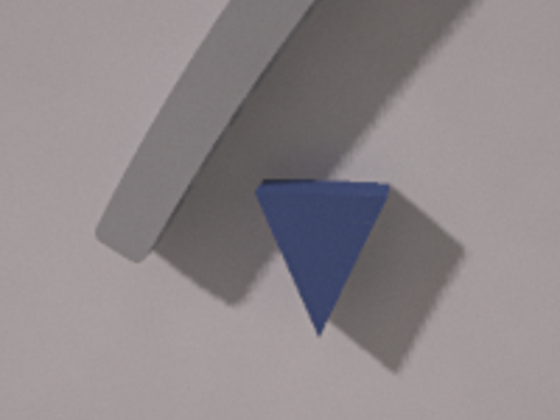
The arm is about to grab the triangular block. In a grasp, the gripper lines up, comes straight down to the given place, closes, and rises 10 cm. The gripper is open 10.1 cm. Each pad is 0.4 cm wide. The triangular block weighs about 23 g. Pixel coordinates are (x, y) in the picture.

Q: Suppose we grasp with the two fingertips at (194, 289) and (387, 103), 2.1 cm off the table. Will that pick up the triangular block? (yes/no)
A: no
